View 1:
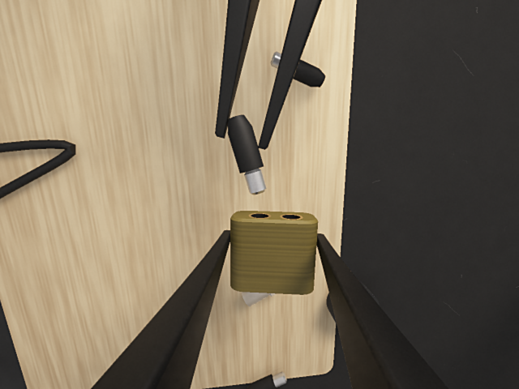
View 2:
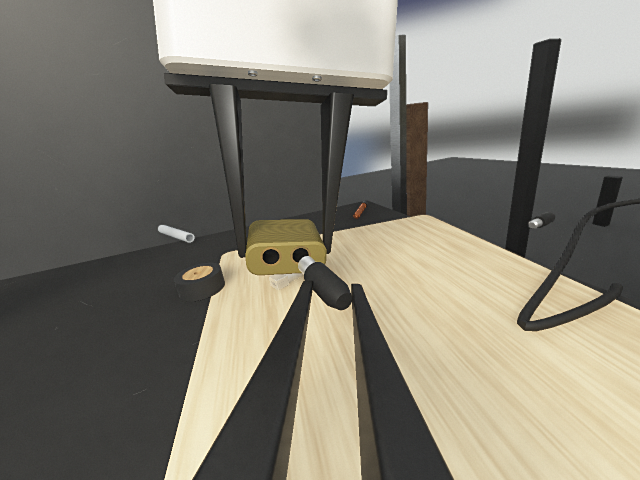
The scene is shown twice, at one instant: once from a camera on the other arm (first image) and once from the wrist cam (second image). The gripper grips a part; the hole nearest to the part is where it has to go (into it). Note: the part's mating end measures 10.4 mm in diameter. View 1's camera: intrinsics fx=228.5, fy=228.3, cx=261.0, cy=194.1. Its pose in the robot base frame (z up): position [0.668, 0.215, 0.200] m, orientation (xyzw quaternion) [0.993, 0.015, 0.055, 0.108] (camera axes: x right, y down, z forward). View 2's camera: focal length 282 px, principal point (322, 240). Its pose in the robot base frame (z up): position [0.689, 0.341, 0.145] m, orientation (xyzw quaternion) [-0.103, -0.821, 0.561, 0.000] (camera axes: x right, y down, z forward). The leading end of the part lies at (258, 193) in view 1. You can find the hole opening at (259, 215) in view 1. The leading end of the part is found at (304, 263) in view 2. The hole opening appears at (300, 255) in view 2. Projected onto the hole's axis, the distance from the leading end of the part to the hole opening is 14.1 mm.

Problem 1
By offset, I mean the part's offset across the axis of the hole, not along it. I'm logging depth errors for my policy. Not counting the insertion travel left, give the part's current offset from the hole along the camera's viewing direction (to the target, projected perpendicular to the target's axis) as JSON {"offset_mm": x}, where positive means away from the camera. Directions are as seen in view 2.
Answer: {"offset_mm": -1.6}

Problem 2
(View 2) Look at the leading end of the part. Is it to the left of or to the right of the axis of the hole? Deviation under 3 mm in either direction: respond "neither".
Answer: neither
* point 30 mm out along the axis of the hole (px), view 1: (260, 165)
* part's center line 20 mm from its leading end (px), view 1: (248, 159)
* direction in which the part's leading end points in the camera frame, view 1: [0.28, 0.95, 0.16]
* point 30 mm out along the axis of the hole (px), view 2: (307, 279)
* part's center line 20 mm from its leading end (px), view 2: (320, 278)
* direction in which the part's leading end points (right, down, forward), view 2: [-0.48, -0.35, 0.81]
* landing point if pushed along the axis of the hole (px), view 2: (301, 252)
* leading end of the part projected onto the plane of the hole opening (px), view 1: (258, 216)
